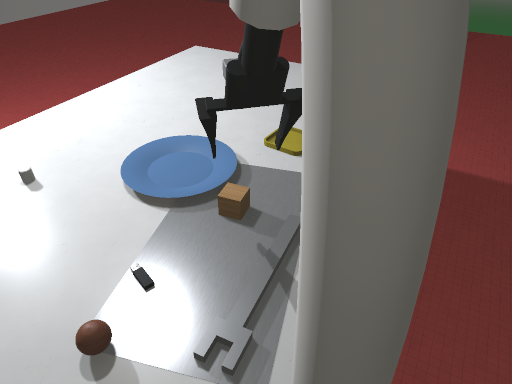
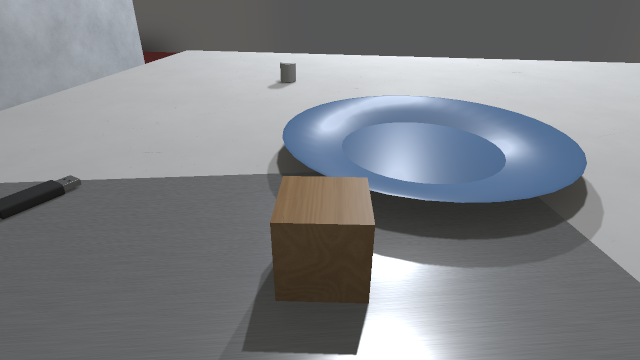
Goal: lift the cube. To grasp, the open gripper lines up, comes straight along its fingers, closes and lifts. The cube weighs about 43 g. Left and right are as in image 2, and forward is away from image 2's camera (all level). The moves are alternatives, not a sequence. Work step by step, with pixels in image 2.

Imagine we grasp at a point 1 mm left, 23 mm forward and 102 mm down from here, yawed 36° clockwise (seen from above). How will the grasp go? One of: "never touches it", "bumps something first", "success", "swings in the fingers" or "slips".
Open fingertips: [311, 308] and [321, 180]
Their height above the table: 26 mm
Way in: clear.
The fingers overlap it by 22 mm from their tips.
Width at the pads: 44 mm
Once gripped, the pads press on it head-on.
Weight: about 43 g
Center of mass: [323, 236]
The pads can hold that.
Answer: success

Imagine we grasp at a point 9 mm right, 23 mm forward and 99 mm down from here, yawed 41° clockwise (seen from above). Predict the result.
Open fingertips: [328, 299] and [346, 174]
Their height above the table: 30 mm
Way in: clear.
The fingers overlap it by 17 mm from their tips.
Width at the pads: 45 mm
Once gripped, the pads press on it about 5° from head-on.
Weight: about 43 g
Center of mass: [323, 236]
The pads can hold that.
Answer: It's held firmly, and lifts cleanly.

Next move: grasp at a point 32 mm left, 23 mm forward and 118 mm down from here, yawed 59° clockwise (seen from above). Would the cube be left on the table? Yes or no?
Open fingertips: [180, 328] and [300, 207]
Their height above the table: 11 mm
Way in: clear.
The fingers overlap it by 11 mm from their tips.
They meet a corner or a slope.
That's too steep for friction to hold.
Answer: Yes

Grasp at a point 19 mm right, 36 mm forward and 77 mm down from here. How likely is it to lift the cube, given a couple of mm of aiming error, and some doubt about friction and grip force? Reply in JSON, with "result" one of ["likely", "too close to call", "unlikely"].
Open fingertips: [305, 135] and [445, 213]
Their height above the table: 51 mm
Way in: clear.
Between the pads: nothing. They close 6 mm short of it.
Answer: {"result": "unlikely"}

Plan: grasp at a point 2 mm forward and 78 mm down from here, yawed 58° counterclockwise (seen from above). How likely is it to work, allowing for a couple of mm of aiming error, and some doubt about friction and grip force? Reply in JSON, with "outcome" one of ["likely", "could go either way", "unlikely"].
Open fingertips: [193, 209] and [445, 204]
Their height above the table: 50 mm
Way in: clear.
Between the pads: nothing. They close 7 mm short of it.
Answer: {"outcome": "unlikely"}
